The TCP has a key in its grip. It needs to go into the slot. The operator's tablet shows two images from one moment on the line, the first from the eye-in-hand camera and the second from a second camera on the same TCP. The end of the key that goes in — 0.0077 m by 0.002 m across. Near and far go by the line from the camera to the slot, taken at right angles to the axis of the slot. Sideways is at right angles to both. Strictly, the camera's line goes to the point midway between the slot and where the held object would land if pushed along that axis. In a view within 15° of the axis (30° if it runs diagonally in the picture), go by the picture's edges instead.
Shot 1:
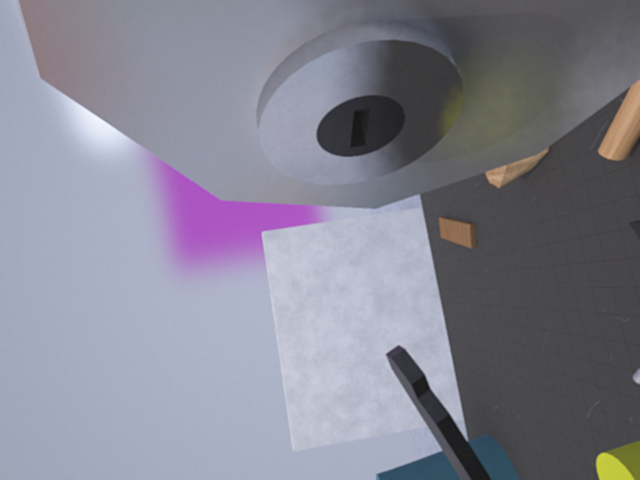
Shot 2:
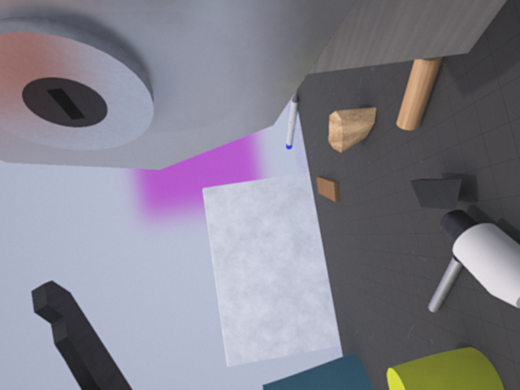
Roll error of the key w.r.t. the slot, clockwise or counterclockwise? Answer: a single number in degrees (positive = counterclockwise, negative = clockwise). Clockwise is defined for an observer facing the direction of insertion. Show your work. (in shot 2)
Across its tip, its midline runs from (35, 289) to (48, 281)
Matched to the slot, that would run from (35, 289) to (48, 281)
So it's rolled about 0°
=> 0
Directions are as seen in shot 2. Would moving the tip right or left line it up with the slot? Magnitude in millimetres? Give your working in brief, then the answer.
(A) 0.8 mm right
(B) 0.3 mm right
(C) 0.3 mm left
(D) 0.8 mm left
Tip at (41, 285), slot at (67, 104)
Gap along the axis ≈ 32.7 mm
Pushed straight in, it lands at (61, 113)
Its miss has a component of 5.3 px left
Scale that way ≈ 6.27 px/mm
Offset = 5.3 / 6.27 = 0.8 mm
=> A
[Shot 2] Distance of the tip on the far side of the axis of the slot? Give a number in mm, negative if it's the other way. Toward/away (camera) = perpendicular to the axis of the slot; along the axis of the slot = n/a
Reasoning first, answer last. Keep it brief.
Shot 2: tip at (41, 285), slot at (67, 104)
Shot 1: tip at (395, 351), slot at (360, 129)
Let g be the gap along the axis, d the offset away from shot 2's camera, and s the offset to the right in shot 2
s ≈ -0.8 mm
In shot 2 it looks 27.3 mm out along the axis: 0.78 g + 0.63 d = 27.3
In shot 1 it looks -2.8 mm across the axis (right is positive): -0.73 d + 0.68 s = -2.8
Solving: g = 32.5 mm, d = 3.1 mm
=> 3.1
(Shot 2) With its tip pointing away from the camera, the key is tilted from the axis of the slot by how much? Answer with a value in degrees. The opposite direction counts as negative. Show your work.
If it were straight, the key would be seen about 78° from end-on
It's seen about 85° from end-on
Its tail end leans 85 - 78 = 7° away from the camera, so its tip points towards the camera
=> -7
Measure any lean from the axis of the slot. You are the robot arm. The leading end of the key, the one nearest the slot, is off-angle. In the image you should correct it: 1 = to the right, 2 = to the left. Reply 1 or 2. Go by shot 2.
1
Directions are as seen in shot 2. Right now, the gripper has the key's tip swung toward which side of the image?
Left
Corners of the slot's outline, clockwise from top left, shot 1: (353, 110), (372, 108), (366, 145), (350, 147)
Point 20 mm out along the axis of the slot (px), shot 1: (391, 248)
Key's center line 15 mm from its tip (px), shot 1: (458, 453)
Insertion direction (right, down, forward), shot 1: [-0.16, -0.90, 0.40]
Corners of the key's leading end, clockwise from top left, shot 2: (31, 291), (44, 283), (52, 280), (39, 287)
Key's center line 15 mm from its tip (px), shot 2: (95, 368)
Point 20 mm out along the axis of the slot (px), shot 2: (57, 201)
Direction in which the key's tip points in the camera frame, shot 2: [-0.53, -0.85, -0.02]
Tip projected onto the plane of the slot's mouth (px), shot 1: (344, 139)
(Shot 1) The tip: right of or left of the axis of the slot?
Left
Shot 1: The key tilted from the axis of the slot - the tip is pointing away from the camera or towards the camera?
Towards
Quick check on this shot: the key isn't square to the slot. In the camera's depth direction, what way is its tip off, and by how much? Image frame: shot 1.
Toward the camera, 28°
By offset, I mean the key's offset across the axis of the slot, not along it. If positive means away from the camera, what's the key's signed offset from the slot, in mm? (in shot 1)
+1.5 mm
